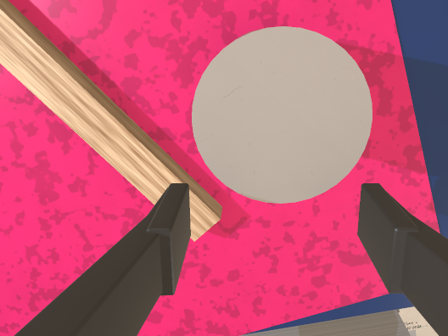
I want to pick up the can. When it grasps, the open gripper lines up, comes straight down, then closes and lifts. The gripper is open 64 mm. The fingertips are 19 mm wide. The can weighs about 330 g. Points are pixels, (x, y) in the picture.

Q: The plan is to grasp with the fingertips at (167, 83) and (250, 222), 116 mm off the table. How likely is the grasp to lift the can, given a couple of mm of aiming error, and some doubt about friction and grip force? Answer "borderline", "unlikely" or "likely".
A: unlikely
